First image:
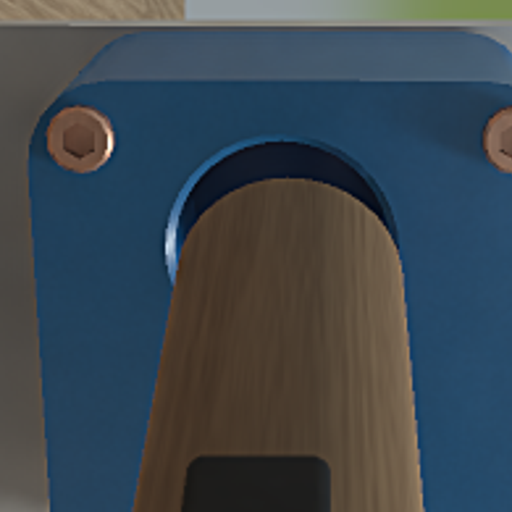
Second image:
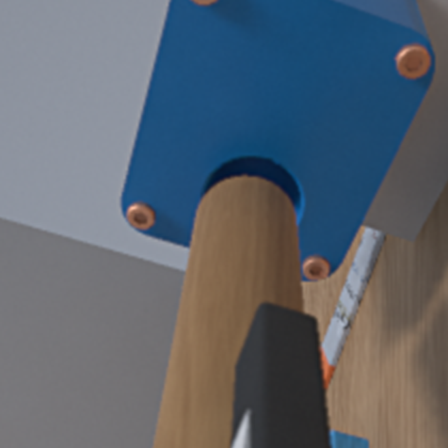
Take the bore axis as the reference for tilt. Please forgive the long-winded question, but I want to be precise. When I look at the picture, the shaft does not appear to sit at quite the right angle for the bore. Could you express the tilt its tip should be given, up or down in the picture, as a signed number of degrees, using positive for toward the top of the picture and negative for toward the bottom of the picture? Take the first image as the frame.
-9°

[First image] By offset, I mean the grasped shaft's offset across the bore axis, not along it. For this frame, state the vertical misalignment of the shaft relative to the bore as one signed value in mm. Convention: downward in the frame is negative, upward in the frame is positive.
-0.6 mm

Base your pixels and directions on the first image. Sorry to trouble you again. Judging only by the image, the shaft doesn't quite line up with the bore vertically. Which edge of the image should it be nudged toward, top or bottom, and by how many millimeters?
Top, 0.6 mm

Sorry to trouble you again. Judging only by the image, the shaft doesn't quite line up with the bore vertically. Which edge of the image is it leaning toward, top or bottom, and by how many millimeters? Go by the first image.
Bottom, 0.6 mm

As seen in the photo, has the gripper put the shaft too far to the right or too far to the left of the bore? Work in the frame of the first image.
It has put it too far to the right.

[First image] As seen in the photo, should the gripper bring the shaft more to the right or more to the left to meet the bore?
It should bring it more to the left.
